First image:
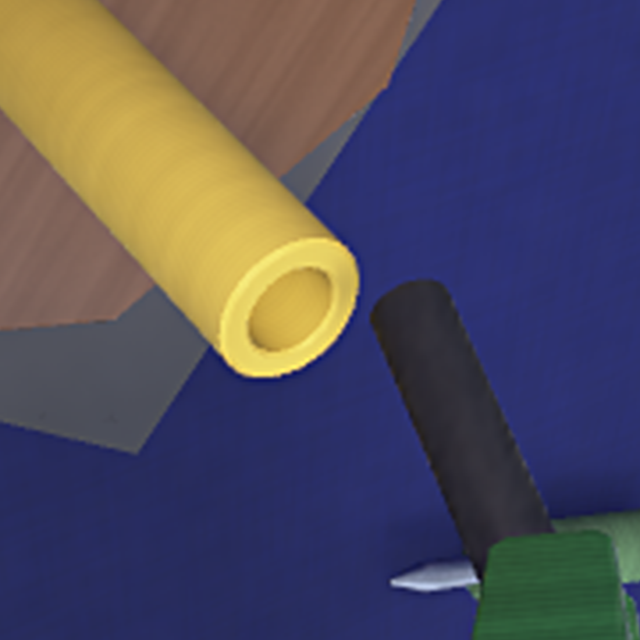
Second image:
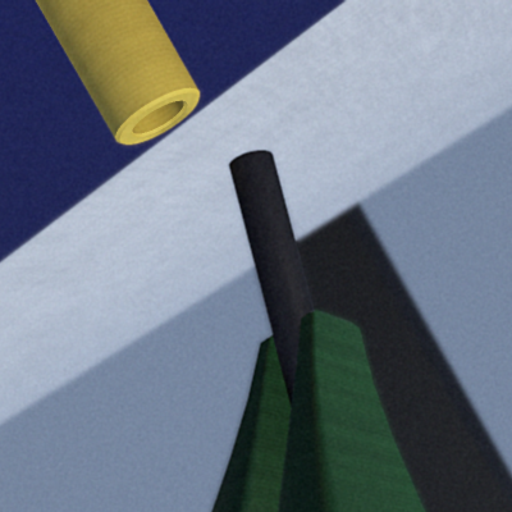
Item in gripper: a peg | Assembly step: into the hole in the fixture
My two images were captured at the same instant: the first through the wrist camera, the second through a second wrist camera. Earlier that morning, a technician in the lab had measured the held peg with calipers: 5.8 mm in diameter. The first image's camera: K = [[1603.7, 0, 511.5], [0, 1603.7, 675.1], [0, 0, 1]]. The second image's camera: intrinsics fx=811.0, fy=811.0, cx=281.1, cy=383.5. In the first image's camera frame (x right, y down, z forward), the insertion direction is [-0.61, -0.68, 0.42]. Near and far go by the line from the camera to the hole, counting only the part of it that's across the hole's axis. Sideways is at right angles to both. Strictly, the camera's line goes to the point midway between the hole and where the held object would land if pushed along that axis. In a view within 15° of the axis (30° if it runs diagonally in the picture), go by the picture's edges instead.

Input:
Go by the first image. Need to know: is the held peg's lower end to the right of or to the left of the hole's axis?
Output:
Right
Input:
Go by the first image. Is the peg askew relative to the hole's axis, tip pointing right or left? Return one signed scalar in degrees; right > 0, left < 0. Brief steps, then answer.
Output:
Tip at (410, 308)
10 mm back along its center line: (460, 425)
If it were straight, that would be at (498, 397)
The difference has a component of 47.2 px left
At about 15.35 px/mm, that's 47.2 / 15.35 = 3.1 mm
Its tail end leans asin(3.1 / 10) = 18° that way, so its tip points right
=> +18
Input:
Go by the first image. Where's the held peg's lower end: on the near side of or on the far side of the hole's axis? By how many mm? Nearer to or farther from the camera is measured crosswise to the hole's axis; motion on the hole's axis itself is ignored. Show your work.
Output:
The first image: tip at (410, 308), hole at (293, 312)
The second image: tip at (250, 160), hole at (159, 119)
Let g be the gap along the axis, d the offset away from the first image's camera, and s the offset to the right in the first image
s ≈ 6.1 mm
In the first image it looks 5.1 mm out along the axis: 0.77 g + 0.63 d - 0.02 s = 5.1
In the second image it looks 7.4 mm across the axis (right is positive): -0.54 d + 0.84 s = 7.4
Solving: g = 10.2 mm, d = -4.2 mm
=> 4.2 mm to the near side
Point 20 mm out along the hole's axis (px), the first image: (454, 483)
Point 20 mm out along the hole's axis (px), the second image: (239, 258)
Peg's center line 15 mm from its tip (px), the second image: (280, 273)
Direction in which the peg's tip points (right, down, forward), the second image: [-0.25, -0.96, 0.11]
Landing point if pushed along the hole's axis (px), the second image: (210, 89)
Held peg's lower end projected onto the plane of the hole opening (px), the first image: (326, 224)
